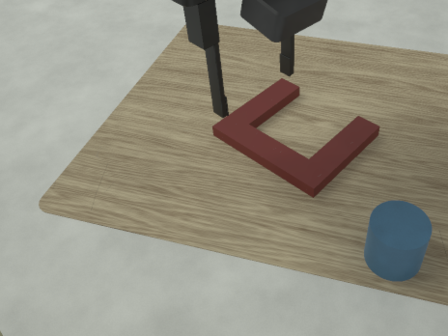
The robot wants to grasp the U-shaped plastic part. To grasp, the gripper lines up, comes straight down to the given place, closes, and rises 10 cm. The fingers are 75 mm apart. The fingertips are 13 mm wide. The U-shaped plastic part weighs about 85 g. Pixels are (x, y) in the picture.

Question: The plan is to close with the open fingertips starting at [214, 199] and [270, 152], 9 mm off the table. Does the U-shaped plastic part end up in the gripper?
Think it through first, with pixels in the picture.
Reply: Way in: a finger hits the U-shaped plastic part at [266, 146].
Answer: No
